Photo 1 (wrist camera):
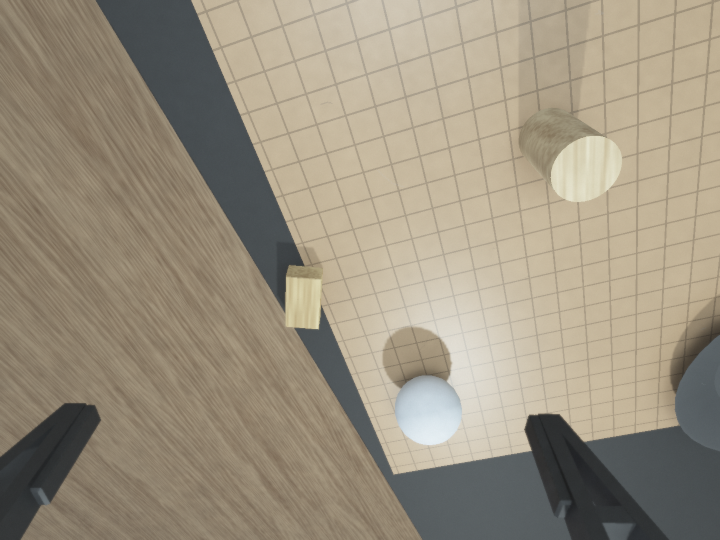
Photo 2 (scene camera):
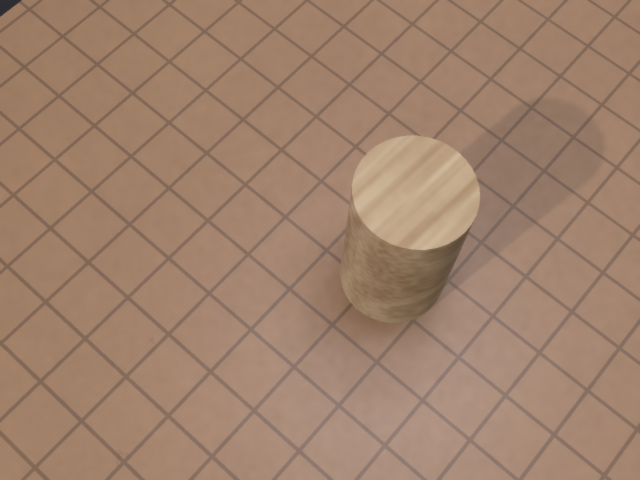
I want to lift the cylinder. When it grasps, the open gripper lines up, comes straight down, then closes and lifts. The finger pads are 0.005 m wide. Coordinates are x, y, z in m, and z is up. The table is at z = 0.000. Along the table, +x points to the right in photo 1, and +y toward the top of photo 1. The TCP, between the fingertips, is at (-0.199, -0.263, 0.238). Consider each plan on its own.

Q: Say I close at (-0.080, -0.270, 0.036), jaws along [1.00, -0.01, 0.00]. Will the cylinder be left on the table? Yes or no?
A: No

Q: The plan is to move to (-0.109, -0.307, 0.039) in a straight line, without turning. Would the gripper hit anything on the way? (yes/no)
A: no

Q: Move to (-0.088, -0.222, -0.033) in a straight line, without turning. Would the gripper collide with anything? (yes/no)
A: yes

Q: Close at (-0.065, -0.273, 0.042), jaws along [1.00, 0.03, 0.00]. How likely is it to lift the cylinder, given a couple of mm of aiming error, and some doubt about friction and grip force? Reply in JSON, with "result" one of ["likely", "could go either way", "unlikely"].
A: {"result": "likely"}

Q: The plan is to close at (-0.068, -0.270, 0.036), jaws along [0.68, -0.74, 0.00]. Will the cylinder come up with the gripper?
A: Yes.

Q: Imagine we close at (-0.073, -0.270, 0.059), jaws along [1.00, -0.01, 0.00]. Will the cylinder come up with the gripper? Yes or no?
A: Yes

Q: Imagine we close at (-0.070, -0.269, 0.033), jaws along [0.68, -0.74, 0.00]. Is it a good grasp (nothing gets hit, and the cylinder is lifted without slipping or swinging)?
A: Yes

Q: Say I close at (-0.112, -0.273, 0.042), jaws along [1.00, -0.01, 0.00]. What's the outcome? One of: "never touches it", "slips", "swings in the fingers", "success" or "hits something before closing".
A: hits something before closing

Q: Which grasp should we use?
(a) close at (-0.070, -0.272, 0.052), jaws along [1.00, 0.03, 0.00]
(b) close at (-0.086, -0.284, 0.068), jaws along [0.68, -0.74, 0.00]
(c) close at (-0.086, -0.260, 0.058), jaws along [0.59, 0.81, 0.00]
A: (a)

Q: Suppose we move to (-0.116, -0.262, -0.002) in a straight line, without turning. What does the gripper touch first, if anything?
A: The cylinder
